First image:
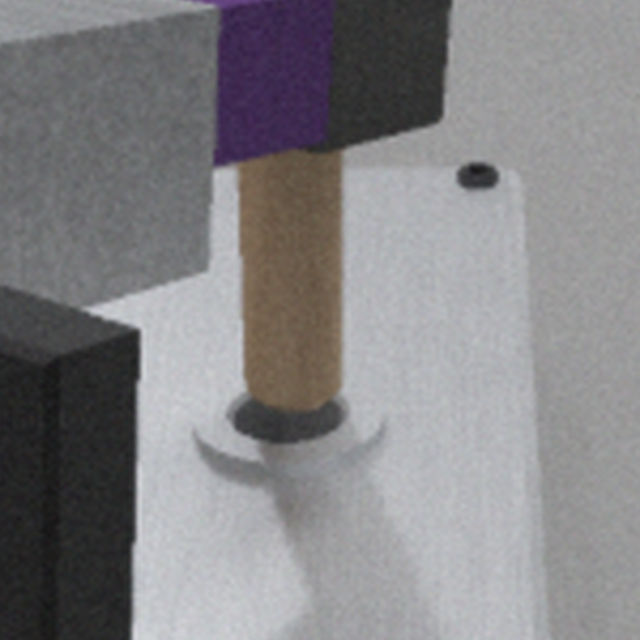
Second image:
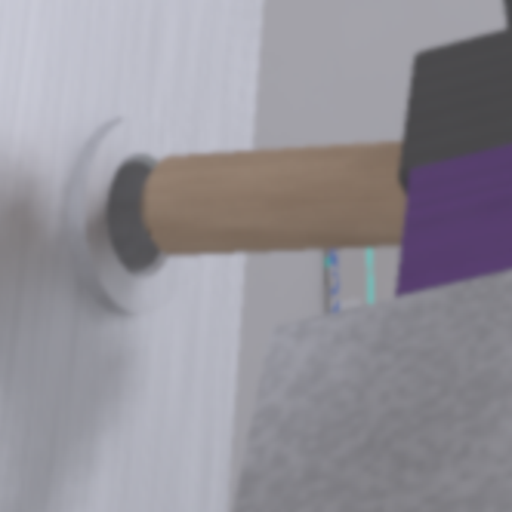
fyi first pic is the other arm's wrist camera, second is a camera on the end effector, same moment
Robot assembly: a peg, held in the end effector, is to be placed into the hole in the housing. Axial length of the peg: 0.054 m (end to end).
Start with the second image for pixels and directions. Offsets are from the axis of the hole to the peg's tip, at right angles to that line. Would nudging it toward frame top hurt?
Yes
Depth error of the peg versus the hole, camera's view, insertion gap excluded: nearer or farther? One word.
farther
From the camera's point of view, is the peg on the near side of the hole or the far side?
The far side.
